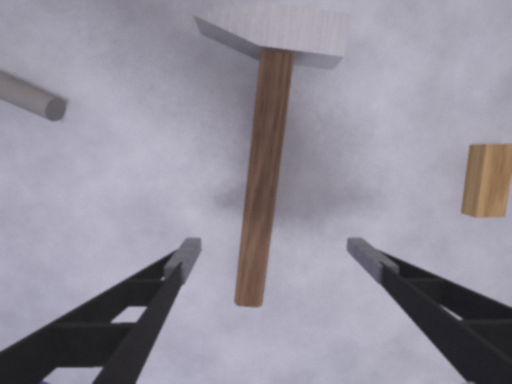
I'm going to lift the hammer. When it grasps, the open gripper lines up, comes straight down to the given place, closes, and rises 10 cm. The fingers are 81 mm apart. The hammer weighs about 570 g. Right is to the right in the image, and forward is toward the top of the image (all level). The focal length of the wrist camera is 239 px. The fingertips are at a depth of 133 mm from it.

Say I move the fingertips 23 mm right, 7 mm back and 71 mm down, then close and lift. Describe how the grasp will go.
A finger hits the hammer on the way in.
